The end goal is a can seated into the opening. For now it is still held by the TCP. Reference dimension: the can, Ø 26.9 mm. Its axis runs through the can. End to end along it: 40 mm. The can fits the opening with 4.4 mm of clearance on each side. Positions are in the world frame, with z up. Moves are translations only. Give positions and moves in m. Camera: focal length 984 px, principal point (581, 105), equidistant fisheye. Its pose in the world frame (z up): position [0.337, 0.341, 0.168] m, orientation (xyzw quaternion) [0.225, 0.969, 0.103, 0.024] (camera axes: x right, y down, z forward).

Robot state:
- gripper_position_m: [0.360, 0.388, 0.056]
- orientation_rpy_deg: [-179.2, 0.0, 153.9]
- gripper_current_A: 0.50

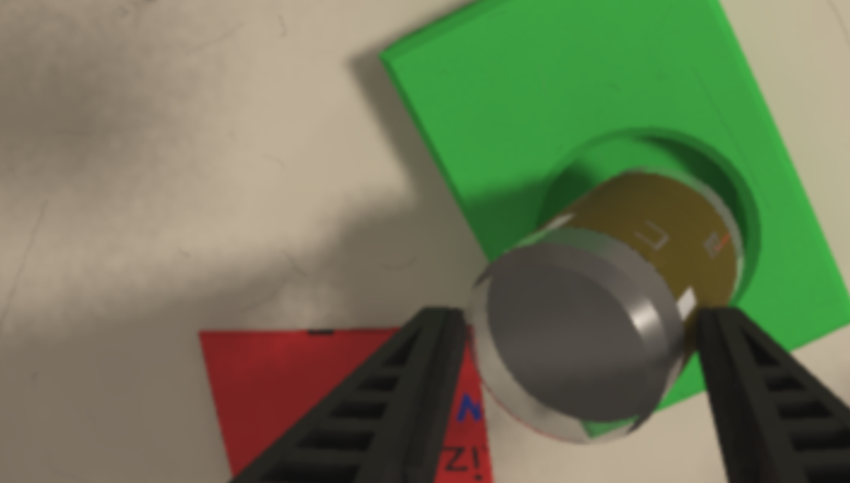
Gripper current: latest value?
0.50 A

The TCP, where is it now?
[0.360, 0.388, 0.056]
